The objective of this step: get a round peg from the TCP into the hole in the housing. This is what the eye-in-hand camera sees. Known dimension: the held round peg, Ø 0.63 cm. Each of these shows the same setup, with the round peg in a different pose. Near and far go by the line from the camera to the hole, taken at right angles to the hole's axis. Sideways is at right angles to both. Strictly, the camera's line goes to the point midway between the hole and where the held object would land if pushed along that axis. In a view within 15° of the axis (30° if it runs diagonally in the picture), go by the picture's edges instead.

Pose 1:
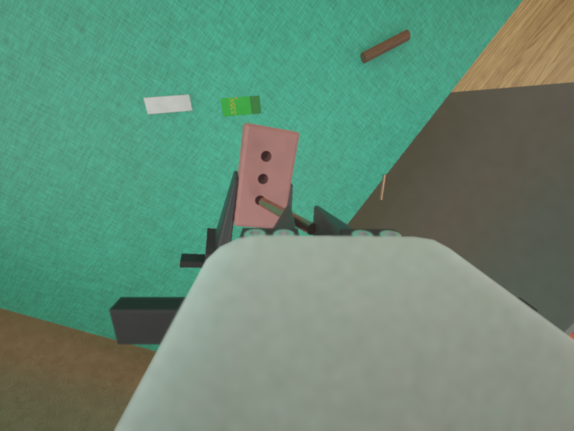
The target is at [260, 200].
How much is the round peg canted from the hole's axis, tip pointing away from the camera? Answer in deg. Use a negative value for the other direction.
-9

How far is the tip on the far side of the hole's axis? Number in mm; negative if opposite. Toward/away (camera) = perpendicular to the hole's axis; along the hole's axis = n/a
-0.7

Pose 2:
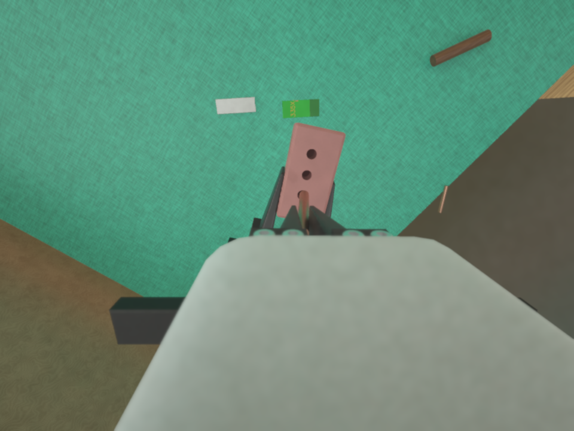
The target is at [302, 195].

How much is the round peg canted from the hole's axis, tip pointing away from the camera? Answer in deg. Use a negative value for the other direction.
-5

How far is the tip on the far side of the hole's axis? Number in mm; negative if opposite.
-4.0

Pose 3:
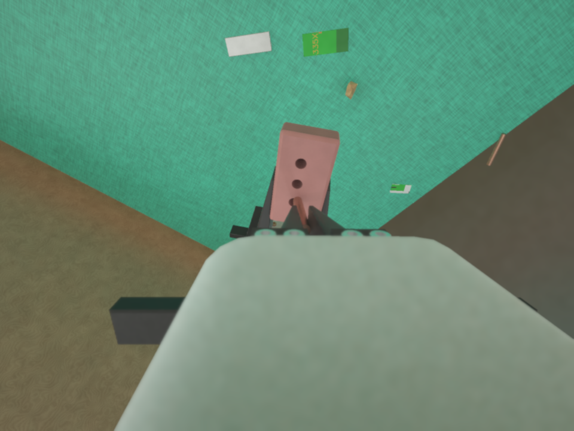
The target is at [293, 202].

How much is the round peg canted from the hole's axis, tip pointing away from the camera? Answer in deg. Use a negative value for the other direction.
19

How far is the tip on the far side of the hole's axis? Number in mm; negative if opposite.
-3.4

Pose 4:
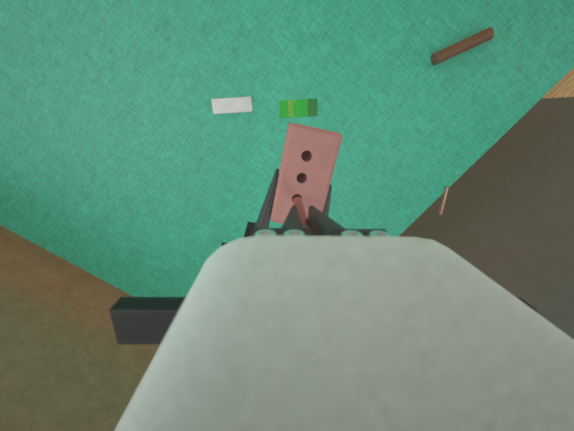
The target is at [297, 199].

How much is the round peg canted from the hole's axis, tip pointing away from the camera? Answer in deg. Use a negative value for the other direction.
0

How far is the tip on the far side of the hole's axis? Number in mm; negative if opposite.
0.0

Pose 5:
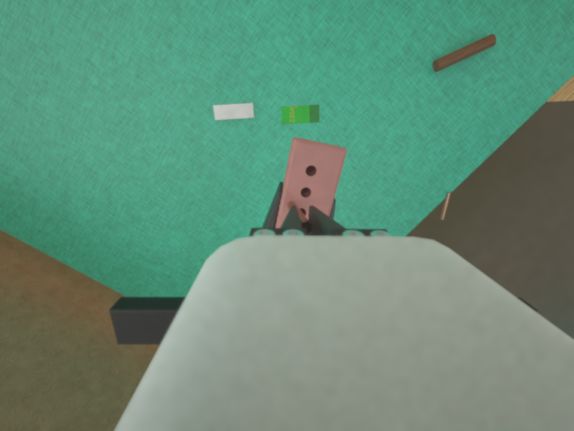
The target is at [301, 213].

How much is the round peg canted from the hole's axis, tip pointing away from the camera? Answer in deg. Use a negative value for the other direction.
4

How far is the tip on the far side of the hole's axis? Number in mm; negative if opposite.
-7.2

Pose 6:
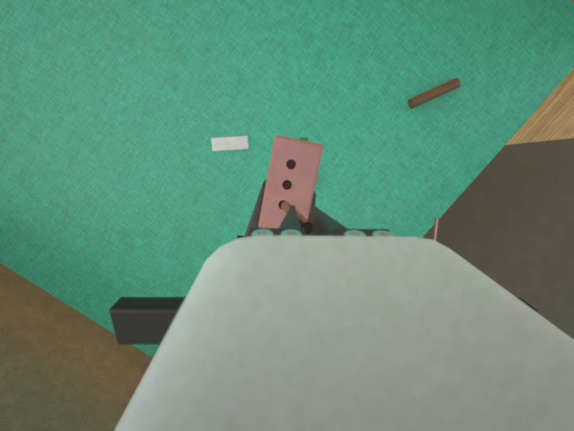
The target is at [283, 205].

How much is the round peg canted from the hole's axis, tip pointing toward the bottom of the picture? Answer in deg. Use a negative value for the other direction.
-6

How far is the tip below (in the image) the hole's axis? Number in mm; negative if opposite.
-1.2

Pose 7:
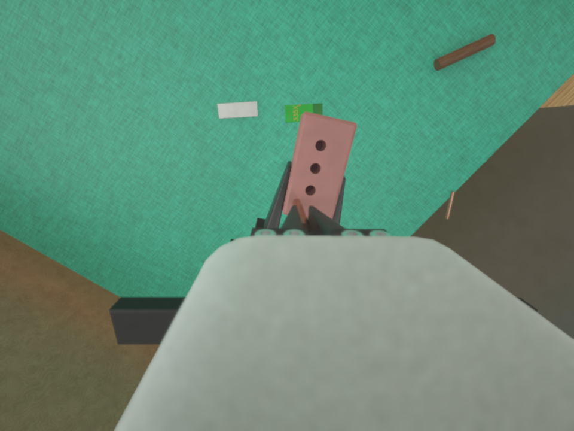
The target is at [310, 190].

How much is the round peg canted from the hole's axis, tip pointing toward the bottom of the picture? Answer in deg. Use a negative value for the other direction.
-1

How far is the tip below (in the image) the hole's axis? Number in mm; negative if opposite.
8.2

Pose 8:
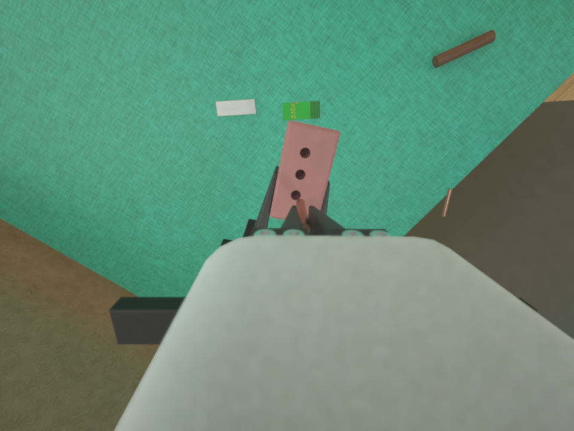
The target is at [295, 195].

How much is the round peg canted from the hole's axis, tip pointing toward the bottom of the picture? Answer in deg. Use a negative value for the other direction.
1

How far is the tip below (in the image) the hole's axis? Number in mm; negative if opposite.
3.1
